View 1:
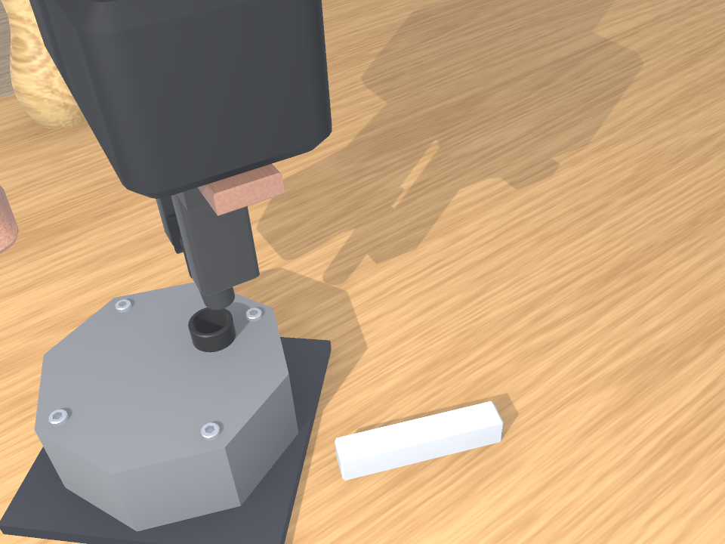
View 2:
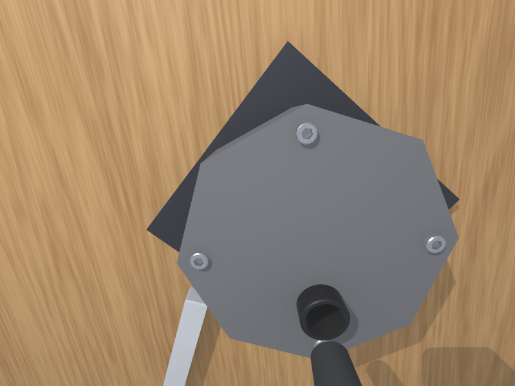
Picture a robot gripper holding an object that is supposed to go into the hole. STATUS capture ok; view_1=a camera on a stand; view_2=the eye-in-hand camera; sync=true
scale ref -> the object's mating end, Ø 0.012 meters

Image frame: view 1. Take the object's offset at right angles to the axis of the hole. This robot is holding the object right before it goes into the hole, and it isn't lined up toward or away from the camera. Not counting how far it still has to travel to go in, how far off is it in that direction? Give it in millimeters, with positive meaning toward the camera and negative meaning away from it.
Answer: -0.6 mm

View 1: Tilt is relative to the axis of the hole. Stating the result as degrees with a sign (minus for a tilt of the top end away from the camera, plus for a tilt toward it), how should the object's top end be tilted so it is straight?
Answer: -3.5°

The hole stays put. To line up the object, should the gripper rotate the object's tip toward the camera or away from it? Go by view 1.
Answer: Rotate the tip 3.5° toward the camera.

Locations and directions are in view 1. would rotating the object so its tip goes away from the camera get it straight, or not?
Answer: no

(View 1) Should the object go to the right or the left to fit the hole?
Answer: It should go to the left.

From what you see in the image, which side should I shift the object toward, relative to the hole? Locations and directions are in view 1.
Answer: The left

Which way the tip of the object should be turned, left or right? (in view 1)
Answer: It should be turned to the left.

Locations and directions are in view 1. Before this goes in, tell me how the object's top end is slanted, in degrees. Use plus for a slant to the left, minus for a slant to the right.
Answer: +3.4°

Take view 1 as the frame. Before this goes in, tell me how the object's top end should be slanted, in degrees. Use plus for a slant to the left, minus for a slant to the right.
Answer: -3.4°
